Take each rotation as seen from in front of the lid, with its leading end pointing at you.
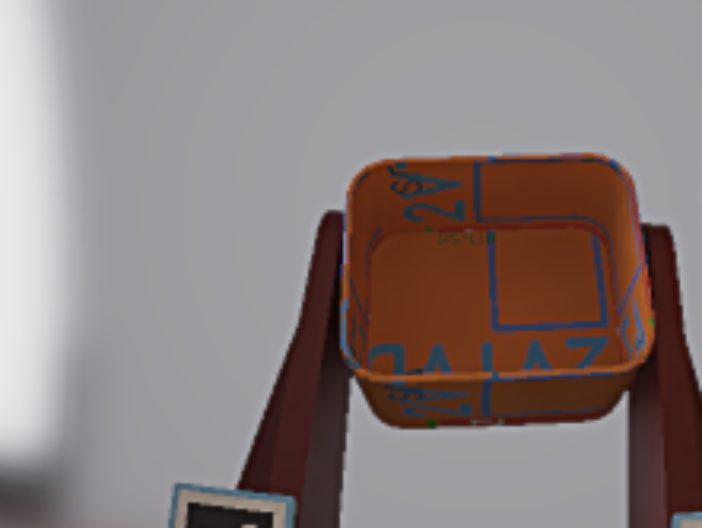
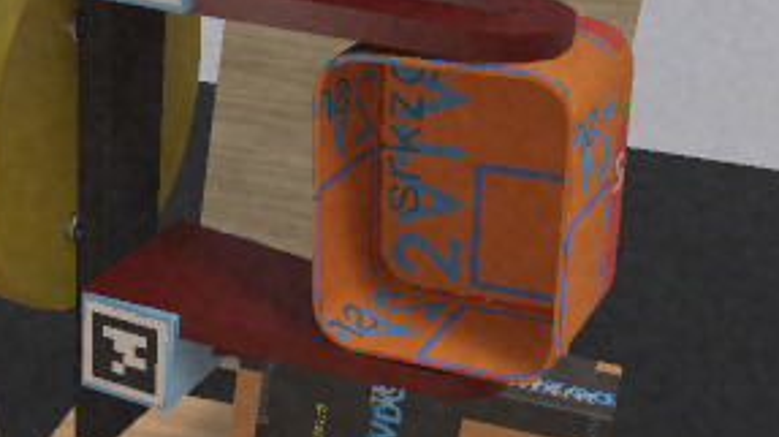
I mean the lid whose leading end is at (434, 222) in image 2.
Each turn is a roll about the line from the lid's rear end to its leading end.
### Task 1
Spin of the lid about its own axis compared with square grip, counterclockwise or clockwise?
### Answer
Counterclockwise
